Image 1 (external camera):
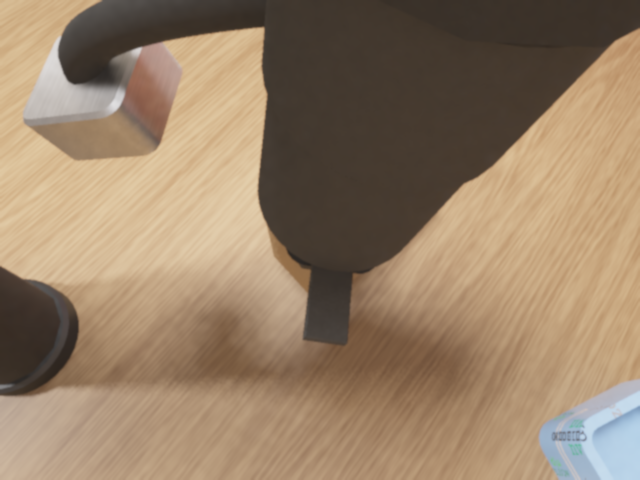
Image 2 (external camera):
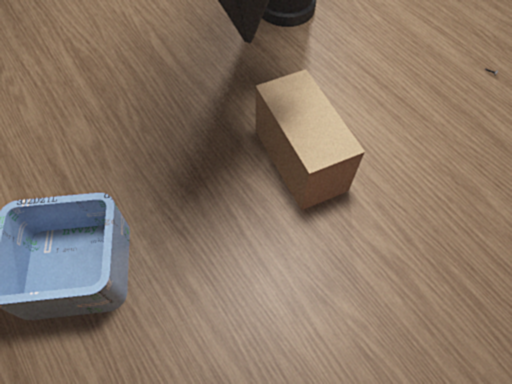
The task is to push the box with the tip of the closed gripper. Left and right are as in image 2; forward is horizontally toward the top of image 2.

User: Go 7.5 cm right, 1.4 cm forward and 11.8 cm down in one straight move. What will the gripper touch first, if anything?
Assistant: The box
